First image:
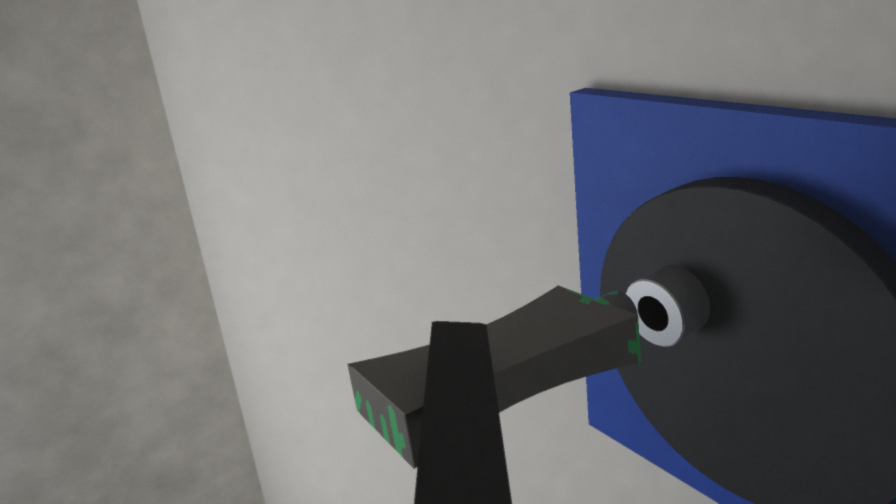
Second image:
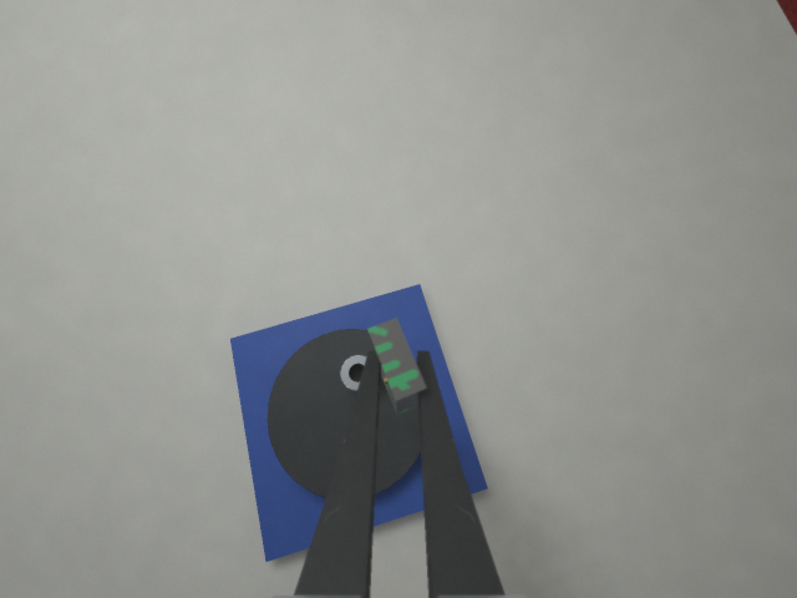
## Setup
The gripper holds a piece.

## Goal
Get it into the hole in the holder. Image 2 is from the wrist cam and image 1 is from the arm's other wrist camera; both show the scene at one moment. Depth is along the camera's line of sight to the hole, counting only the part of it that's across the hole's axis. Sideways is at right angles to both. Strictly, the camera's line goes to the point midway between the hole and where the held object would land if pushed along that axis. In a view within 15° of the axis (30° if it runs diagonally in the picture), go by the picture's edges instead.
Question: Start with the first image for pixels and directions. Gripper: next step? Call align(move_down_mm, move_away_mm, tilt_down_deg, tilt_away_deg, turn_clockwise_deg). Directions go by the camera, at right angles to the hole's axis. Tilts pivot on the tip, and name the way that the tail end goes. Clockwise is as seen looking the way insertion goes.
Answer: align(4.0, 23.1, 5, -2, 0)
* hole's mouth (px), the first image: (652, 313)
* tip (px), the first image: (623, 310)
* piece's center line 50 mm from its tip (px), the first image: (416, 396)
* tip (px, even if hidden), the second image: (397, 386)
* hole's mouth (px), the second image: (357, 372)
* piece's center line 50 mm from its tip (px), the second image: (396, 362)
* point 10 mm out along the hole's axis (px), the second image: (355, 370)
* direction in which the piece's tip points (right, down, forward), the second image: [0.00, 0.38, 0.92]
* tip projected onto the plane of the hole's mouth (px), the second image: (398, 389)
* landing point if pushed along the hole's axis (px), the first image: (702, 265)

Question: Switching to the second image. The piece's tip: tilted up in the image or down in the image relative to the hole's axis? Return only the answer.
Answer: down

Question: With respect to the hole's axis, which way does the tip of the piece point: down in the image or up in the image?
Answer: down
